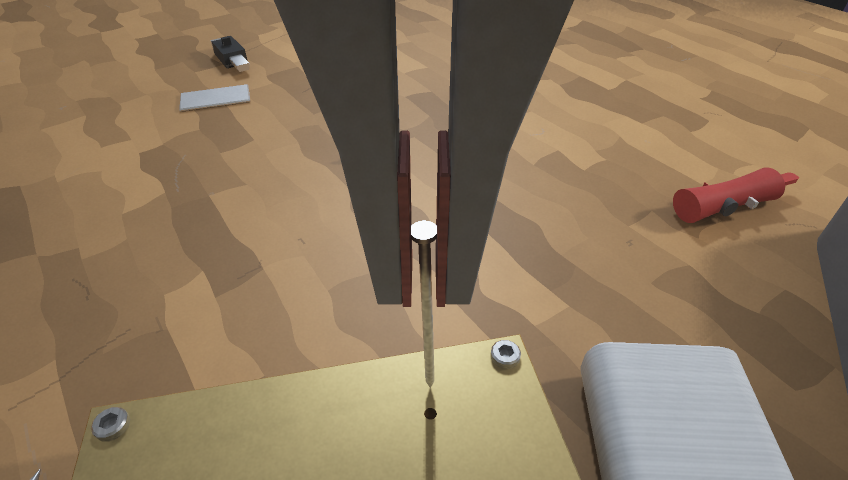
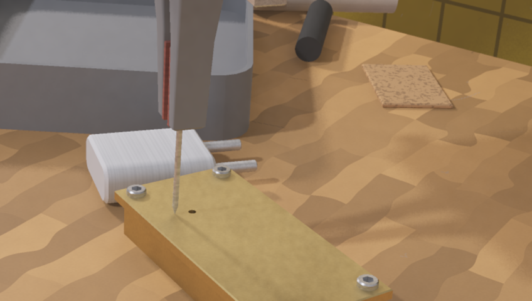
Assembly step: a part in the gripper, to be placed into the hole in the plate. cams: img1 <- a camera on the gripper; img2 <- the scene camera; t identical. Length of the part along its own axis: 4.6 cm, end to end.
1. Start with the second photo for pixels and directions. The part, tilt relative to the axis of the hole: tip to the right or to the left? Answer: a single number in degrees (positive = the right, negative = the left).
-1

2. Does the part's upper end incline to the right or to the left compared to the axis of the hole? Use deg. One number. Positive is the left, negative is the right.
-1

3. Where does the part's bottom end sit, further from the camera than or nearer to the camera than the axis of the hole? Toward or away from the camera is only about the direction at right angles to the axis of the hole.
Nearer

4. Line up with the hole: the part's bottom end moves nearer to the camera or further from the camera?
Further

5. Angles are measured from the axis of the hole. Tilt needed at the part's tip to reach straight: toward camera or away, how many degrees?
Toward, 2°
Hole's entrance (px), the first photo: x=430, y=413
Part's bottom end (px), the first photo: x=430, y=387
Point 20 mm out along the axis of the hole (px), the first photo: x=431, y=357
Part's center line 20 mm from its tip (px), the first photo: x=427, y=330
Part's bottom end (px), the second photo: x=174, y=213
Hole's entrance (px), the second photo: x=192, y=211
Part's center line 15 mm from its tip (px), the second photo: x=177, y=173
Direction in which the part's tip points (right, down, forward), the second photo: [-0.08, 0.89, 0.45]
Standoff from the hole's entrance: 0.2 mm
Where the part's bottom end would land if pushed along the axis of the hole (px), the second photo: x=174, y=214
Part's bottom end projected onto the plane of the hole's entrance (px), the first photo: x=430, y=387

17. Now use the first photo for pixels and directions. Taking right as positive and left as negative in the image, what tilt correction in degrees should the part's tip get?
-2°

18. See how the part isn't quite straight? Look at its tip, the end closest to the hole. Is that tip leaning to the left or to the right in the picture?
Right
